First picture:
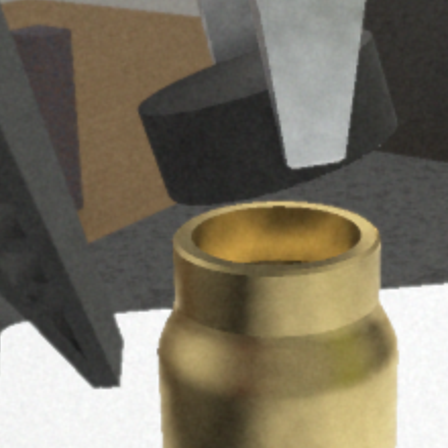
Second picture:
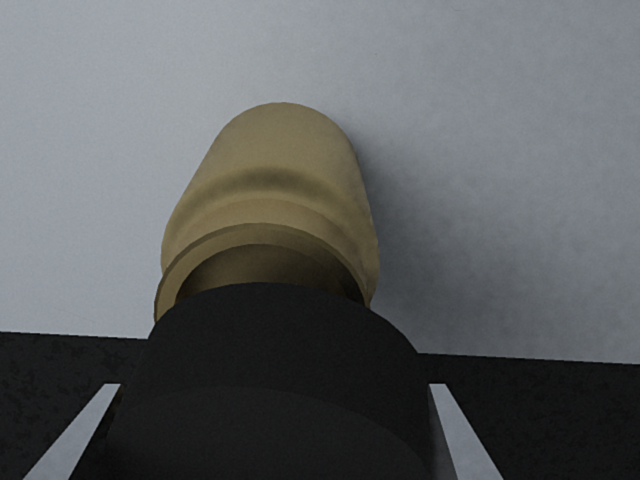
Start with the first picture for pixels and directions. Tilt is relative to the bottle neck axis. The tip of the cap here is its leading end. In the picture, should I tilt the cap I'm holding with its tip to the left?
Yes
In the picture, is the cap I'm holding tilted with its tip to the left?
No
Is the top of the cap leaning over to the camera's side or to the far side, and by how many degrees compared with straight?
To the far side, 2 degrees.
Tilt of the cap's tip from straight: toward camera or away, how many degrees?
Toward, 2°
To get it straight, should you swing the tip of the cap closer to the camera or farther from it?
farther
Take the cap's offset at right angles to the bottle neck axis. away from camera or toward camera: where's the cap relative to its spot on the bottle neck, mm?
toward camera, 6.2 mm
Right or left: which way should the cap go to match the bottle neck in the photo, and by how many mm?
Left, 1.8 mm
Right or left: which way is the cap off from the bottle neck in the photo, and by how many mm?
Right, 1.8 mm
